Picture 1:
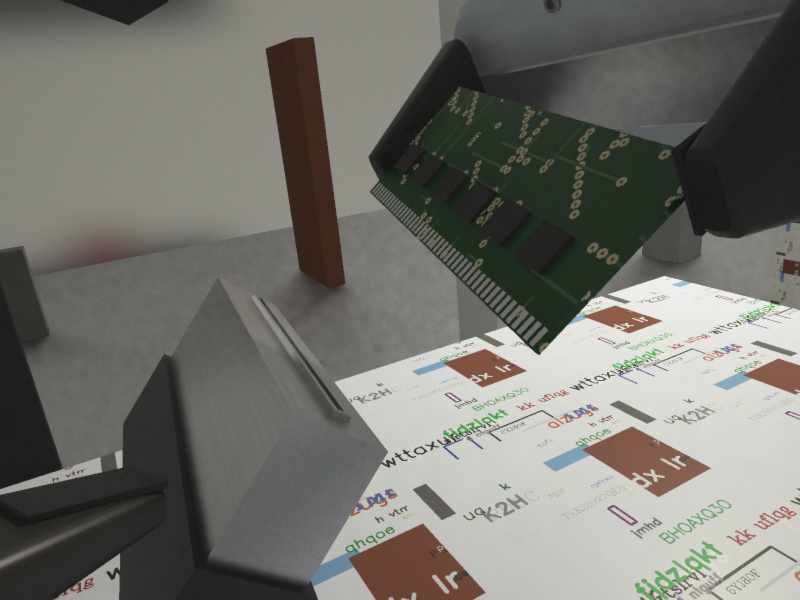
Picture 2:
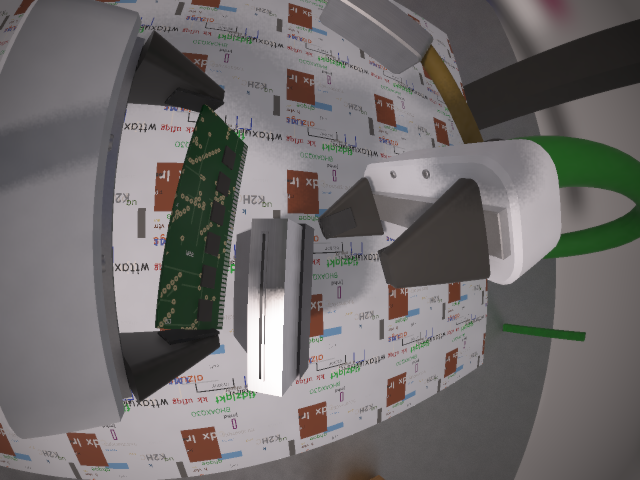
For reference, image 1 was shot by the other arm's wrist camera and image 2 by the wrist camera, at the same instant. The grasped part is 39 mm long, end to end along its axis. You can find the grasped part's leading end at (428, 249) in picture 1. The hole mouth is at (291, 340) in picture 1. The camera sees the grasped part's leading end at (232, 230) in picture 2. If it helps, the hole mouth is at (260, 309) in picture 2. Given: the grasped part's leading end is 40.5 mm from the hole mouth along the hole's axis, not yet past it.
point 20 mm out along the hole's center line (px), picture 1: (326, 281)
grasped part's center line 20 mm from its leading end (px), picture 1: (489, 180)
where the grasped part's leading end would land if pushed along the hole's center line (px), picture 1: (336, 404)

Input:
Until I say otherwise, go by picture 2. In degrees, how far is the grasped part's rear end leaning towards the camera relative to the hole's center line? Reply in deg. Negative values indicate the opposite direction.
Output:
-6
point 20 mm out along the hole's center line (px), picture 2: (246, 314)
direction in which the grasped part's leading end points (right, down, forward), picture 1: [-0.66, 0.74, 0.12]

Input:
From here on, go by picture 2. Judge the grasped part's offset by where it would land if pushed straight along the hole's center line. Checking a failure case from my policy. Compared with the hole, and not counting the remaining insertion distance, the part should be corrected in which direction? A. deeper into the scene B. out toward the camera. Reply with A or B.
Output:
A
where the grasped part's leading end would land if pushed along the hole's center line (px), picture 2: (264, 238)

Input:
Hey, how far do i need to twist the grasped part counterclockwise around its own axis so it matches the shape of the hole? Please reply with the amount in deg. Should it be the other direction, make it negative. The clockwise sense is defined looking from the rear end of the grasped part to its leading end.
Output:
-2

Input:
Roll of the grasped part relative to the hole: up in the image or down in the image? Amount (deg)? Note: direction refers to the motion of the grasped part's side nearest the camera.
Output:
2° up

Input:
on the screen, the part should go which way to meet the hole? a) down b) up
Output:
a

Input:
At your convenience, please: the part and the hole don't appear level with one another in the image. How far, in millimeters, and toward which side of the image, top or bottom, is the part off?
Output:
Toward the top, 43.3 mm
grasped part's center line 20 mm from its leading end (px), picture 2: (206, 216)

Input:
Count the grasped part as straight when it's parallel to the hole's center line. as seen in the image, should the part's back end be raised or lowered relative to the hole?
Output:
it should be lowered.

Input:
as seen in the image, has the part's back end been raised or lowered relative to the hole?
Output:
it's been raised.
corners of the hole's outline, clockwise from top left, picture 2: (262, 236), (265, 236), (261, 376), (258, 376)
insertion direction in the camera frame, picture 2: [0.19, 0.09, 0.98]

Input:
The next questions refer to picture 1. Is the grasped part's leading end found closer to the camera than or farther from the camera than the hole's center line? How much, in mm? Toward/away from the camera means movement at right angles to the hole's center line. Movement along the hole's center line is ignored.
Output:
39.8 mm closer

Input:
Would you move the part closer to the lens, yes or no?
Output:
No
